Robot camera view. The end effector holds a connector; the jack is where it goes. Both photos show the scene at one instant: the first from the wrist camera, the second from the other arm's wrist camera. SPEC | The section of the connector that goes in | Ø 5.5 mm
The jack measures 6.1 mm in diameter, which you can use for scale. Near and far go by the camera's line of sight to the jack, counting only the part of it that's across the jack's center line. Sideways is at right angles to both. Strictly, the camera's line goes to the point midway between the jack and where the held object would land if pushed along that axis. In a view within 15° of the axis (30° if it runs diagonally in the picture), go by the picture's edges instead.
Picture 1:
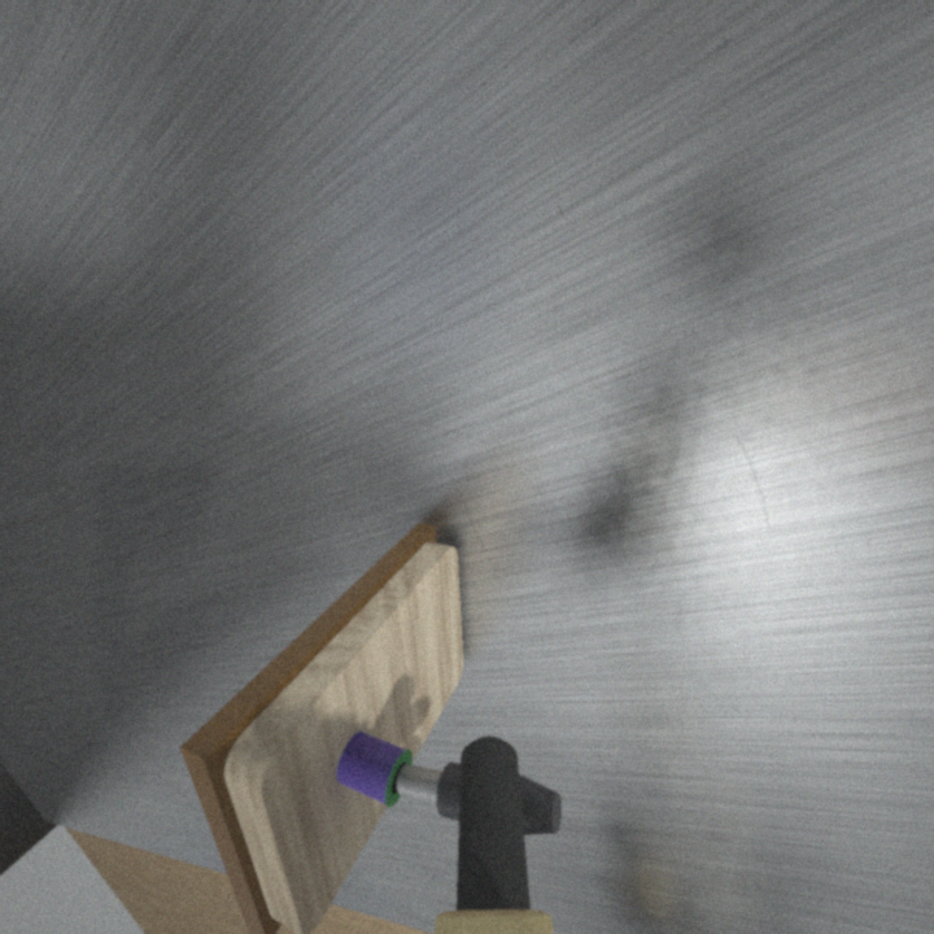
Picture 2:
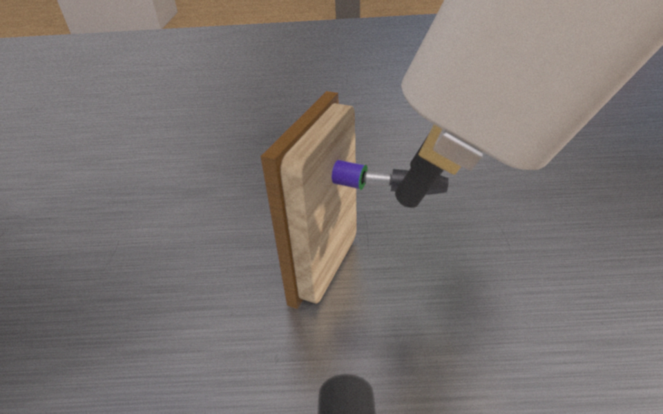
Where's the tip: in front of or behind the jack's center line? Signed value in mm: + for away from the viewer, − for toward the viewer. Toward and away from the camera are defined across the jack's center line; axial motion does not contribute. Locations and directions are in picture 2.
0.1
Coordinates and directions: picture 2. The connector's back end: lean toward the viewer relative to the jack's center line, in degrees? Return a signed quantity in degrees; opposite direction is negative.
-11.8
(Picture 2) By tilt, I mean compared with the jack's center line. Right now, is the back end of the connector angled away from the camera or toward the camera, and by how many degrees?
Away from the camera, 11.8 degrees
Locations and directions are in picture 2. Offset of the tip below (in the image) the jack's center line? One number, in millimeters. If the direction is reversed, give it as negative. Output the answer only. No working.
-0.1
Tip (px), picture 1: x=401, y=778
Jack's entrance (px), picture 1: x=399, y=777
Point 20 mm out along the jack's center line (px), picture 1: x=488, y=817
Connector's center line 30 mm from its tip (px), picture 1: x=540, y=809
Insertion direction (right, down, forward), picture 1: [-0.91, -0.13, 0.39]
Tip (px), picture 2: x=364, y=177
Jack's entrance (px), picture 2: x=363, y=177
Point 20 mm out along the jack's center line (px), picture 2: x=411, y=187
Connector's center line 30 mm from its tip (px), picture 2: x=439, y=184
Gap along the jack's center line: 0.6 mm
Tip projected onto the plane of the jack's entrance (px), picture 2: x=363, y=177
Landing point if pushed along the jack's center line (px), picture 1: x=399, y=777
